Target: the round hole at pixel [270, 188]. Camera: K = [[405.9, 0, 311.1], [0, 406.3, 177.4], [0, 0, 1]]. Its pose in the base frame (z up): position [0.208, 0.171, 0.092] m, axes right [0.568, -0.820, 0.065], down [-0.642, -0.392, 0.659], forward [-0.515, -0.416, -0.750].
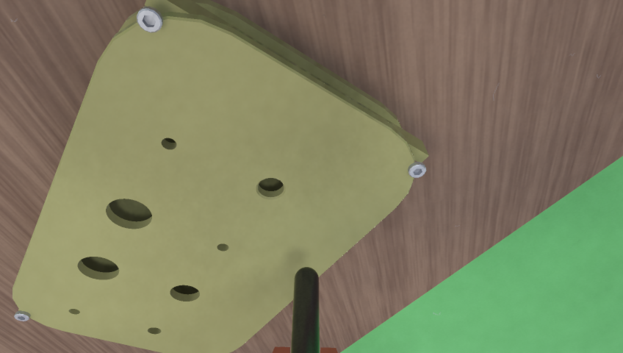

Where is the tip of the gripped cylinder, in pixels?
(306, 269)

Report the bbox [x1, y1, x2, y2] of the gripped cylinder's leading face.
[301, 266, 312, 272]

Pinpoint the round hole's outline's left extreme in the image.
(257, 189)

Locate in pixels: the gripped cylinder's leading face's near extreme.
(306, 266)

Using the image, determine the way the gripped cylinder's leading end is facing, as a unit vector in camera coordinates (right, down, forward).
[0.01, -0.67, 0.75]

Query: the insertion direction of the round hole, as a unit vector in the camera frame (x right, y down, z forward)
[-0.06, -0.66, 0.75]

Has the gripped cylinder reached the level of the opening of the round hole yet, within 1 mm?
No

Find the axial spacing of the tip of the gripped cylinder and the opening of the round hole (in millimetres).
12.6 mm

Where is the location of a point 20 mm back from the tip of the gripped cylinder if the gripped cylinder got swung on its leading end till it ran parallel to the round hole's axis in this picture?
(311, 344)

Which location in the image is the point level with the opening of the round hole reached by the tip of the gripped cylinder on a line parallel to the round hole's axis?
(304, 232)

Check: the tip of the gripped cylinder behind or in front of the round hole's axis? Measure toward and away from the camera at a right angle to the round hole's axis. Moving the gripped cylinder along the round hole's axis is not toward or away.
Behind

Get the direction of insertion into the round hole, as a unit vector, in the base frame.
[0.00, 0.00, -1.00]

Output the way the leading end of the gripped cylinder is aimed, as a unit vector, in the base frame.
[0.05, -0.05, -1.00]

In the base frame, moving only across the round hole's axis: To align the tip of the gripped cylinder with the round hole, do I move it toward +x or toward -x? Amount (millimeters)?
+x, 9.4 mm

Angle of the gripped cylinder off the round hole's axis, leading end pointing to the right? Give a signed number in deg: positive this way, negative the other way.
+4

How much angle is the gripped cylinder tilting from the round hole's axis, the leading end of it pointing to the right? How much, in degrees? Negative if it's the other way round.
+4

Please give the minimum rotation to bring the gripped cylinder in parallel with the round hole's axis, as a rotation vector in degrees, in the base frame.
[3, 3, 0]

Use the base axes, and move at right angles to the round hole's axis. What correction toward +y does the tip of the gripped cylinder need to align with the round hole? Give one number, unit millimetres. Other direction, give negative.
+16.5

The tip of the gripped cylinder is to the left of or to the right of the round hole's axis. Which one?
Right

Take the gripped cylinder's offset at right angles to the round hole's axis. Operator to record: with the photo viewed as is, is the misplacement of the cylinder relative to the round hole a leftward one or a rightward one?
Rightward
